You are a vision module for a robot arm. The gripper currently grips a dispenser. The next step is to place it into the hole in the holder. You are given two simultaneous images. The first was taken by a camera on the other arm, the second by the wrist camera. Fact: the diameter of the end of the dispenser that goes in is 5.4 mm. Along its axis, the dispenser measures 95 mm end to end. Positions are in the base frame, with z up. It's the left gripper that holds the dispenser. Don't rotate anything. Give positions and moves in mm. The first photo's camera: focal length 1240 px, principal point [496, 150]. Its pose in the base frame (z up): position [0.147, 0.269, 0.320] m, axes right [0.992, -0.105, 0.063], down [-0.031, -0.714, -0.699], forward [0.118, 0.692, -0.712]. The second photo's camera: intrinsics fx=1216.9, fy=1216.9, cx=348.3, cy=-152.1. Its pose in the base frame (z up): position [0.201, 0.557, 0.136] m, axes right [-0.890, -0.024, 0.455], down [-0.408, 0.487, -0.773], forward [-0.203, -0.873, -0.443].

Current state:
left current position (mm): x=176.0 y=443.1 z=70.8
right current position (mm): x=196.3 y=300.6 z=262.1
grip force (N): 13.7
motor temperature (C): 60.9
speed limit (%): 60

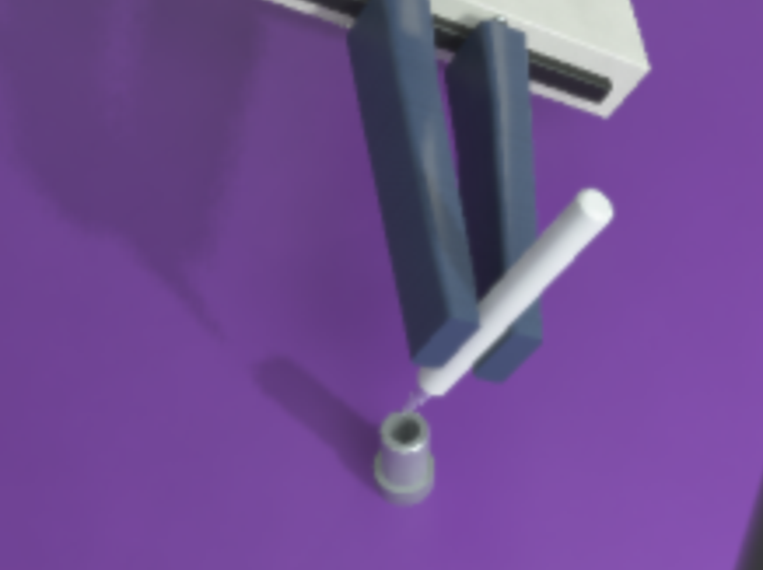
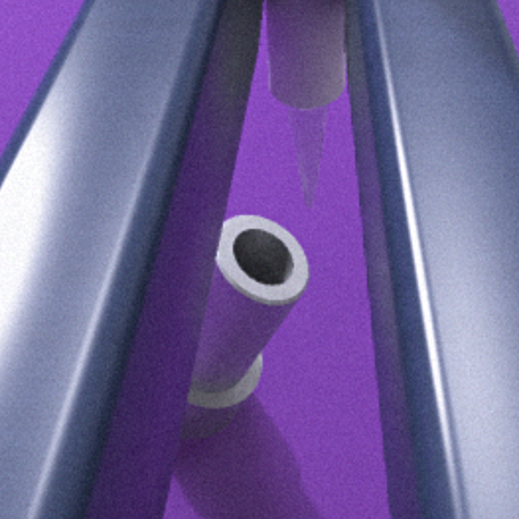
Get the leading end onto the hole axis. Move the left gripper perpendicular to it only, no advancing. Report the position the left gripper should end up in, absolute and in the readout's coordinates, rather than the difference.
x=177.8 y=444.6 z=70.8
